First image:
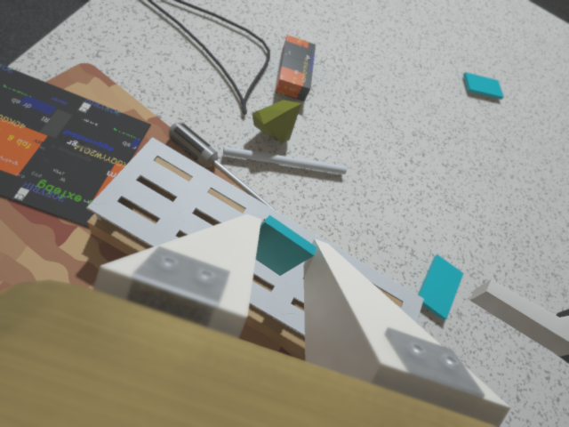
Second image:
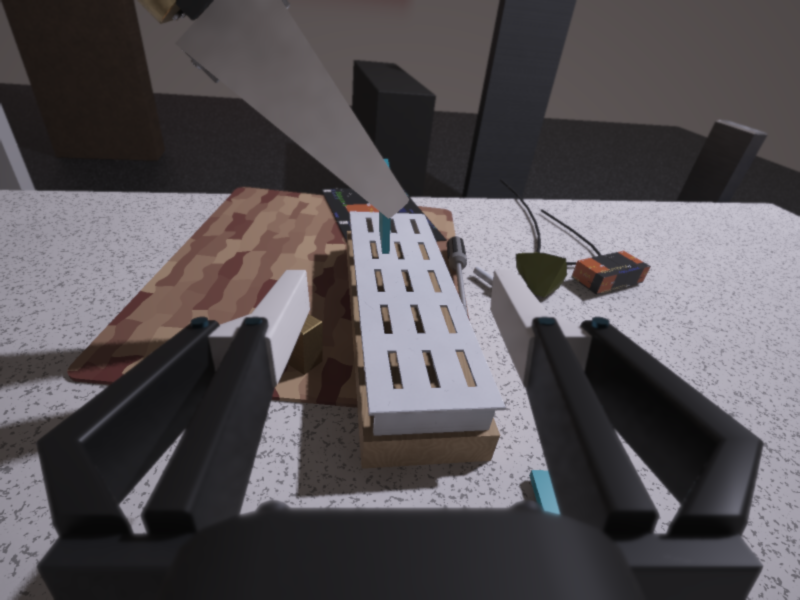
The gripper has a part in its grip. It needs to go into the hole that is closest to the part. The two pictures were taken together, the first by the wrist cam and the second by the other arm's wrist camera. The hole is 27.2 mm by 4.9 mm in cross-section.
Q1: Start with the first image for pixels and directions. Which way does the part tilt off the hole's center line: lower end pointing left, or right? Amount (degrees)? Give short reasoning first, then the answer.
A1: Lower end at (262, 259)
30 mm back along its center line: (279, 245)
If it were straight, that would be at (276, 238)
The difference has a component of 3.0 px right
At about 1.98 px/mm, that's 3.0 / 1.98 = 1.5 mm
Its top leans asin(1.5 / 30) = 3° that way, so its lower end points left
Answer: Left, 3°
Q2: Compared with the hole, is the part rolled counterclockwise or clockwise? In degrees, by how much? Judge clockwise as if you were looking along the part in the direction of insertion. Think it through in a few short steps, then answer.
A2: Across its lower end, its midline runs from (242, 245) to (281, 272)
Matched to the hole, that would run from (241, 246) to (282, 272)
So it's rolled about 1° clockwise
Answer: Clockwise, 1°
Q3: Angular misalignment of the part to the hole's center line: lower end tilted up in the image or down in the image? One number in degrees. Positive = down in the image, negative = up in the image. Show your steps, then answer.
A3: Lower end at (262, 259)
30 mm back along its center line: (279, 245)
If it were straight, that would be at (276, 238)
The difference has a component of 6.0 px down in the image
At about 1.88 px/mm, that's 6.0 / 1.88 = 3.2 mm
Its top leans asin(3.2 / 30) = 6° that way, so its lower end points up in the image
Answer: -6
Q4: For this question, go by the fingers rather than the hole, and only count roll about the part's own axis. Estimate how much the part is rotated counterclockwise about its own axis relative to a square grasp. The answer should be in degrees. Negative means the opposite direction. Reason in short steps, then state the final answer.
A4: Across its lower end, its midline runs from (242, 245) to (281, 272)
Square in the fingers, that would run from (239, 250) to (283, 268)
So it's rolled about 12° clockwise
Answer: -12
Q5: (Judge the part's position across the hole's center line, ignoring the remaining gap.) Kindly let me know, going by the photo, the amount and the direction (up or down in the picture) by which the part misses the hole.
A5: Up, 2.1 mm
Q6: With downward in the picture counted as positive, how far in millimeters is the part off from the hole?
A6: -2.1 mm
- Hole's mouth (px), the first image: (254, 277)
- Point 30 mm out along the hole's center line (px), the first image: (266, 261)
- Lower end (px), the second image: (384, 241)
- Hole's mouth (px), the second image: (379, 280)
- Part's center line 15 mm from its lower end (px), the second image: (384, 220)
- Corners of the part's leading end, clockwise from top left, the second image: (379, 230), (386, 230), (389, 254), (382, 254)
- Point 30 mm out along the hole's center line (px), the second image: (383, 238)
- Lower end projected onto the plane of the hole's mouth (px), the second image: (380, 278)
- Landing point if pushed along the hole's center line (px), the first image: (251, 274)
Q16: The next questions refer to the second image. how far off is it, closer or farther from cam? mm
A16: farther, 2.6 mm
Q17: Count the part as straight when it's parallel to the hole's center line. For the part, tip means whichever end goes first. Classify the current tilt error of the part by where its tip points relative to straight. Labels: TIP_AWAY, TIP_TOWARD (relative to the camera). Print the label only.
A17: TIP_AWAY
